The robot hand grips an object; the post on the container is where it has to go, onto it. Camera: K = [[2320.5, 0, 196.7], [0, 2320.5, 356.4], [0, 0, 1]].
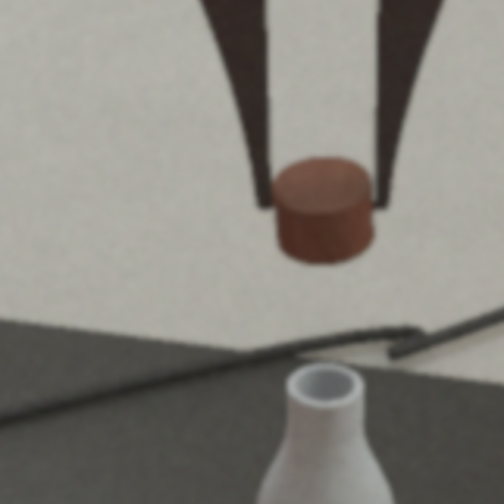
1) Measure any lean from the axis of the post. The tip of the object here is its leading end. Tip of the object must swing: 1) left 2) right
1
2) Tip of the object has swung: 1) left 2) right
2
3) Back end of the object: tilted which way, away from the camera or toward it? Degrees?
Toward the camera, 5.5°
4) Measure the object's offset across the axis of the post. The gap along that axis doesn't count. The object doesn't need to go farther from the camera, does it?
No, it doesn't.
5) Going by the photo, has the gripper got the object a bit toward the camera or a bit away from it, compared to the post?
A bit away from the camera, 4.0 mm.
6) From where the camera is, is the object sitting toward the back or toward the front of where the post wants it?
back
